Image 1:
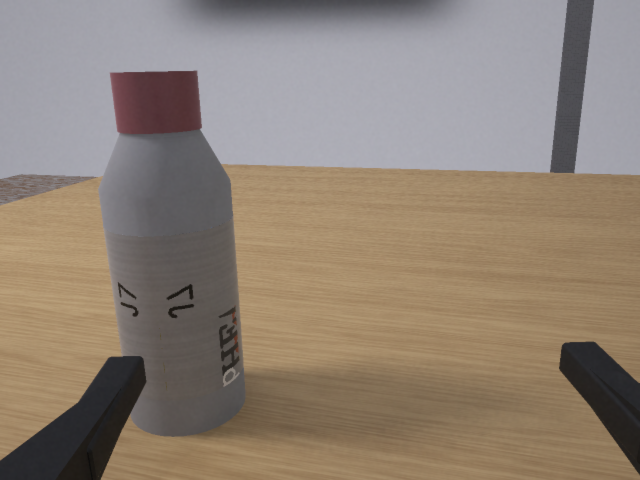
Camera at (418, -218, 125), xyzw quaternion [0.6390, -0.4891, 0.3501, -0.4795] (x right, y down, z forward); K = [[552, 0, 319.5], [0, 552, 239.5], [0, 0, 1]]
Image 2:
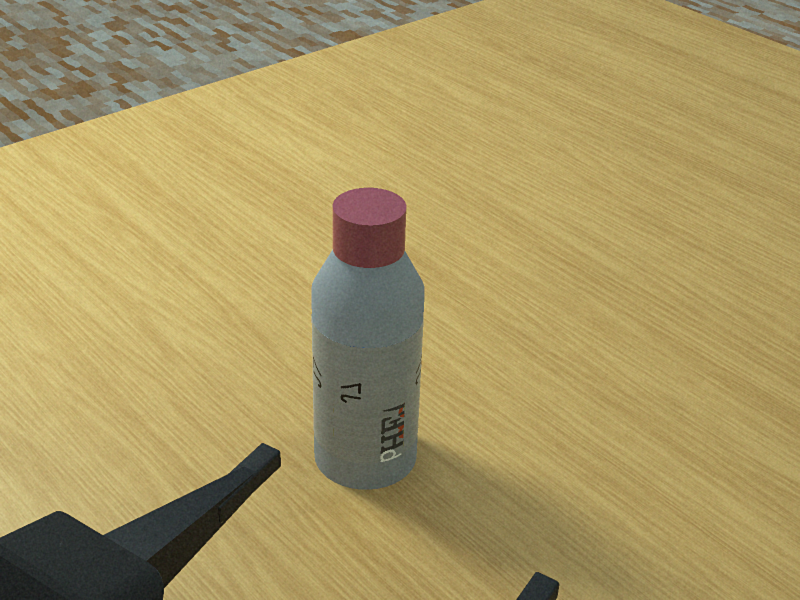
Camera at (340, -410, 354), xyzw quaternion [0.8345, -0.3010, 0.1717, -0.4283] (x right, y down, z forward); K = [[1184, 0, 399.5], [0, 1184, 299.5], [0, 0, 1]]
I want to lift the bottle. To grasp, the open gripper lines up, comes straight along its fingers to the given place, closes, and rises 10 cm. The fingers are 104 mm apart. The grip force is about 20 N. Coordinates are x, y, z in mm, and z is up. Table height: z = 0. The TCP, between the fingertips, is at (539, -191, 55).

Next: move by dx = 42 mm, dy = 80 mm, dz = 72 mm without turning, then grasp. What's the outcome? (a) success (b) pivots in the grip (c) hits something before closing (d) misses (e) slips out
e
